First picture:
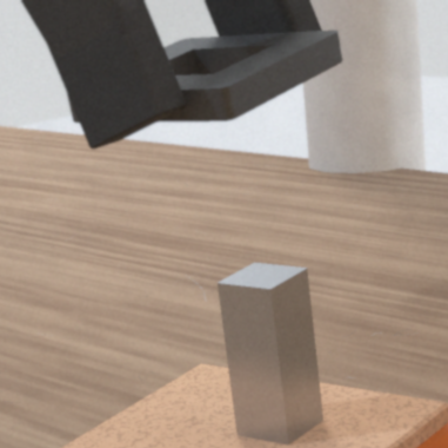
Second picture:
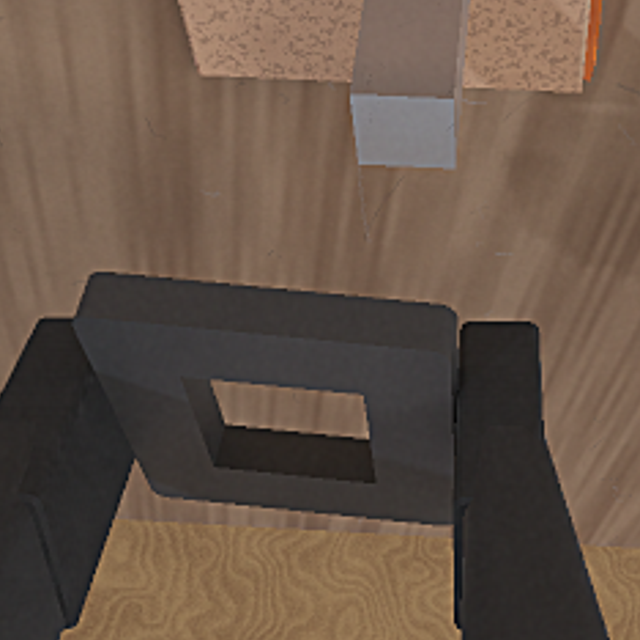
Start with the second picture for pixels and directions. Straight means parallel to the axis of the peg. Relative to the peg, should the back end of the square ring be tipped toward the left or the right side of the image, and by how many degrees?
Toward the right side, 4 degrees

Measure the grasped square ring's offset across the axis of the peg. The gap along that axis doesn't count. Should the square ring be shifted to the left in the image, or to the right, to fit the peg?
It should be shifted to the right.

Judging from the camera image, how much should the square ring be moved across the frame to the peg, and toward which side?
9.2 mm toward the right
